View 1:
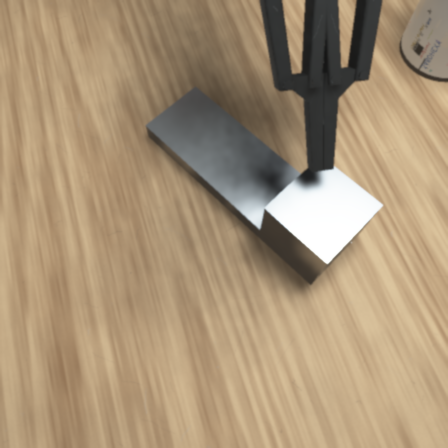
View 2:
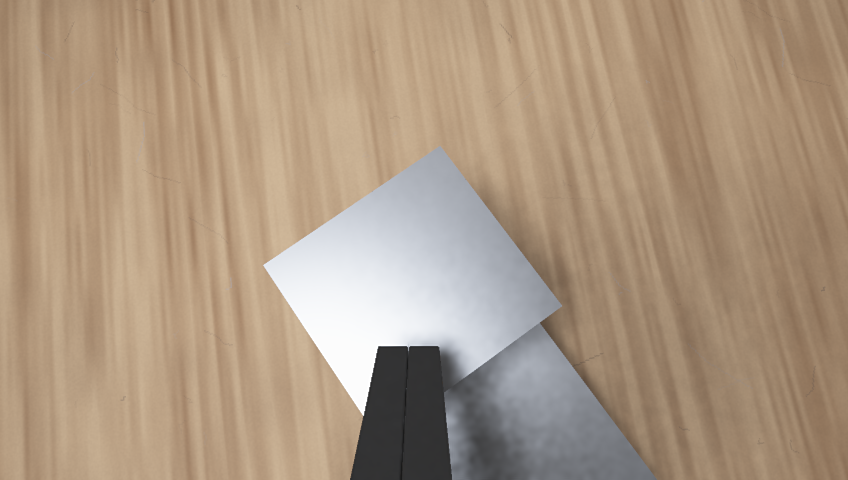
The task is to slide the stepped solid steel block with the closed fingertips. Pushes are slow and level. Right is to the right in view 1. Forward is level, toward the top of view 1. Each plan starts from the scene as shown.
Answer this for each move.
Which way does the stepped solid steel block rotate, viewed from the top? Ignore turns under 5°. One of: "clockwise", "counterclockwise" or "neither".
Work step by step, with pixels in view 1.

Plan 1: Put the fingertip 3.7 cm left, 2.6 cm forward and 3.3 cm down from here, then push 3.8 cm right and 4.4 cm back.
Center of mass: (274, 193)
Path: (253, 158) to (314, 216)
Looking along the push, its line passes 0.2 cm left of the center of mass.
That leaves almost no lever to turn it.
Answer: neither

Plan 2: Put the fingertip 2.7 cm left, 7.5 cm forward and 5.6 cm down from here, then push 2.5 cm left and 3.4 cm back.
Center of mass: (274, 193)
Path: (262, 120) to (230, 158)
Looking along the push, its line passes 4.5 cm right of the center of mass.
Pushing on the right turns it counterclockwise.
Answer: counterclockwise

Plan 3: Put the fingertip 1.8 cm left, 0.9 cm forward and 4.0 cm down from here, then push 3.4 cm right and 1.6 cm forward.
Center of mass: (274, 193)
Path: (281, 186) to (328, 165)
Looking along the push, its line passes 0.1 cm left of the center of mass.
That leaves almost no lever to turn it.
Answer: neither

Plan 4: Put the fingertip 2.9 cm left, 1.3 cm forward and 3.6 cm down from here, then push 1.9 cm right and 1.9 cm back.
Center of mass: (274, 193)
Path: (265, 177) to (295, 203)
The line of the push goes through the center of mass.
That leaves almost no lever to turn it.
Answer: neither
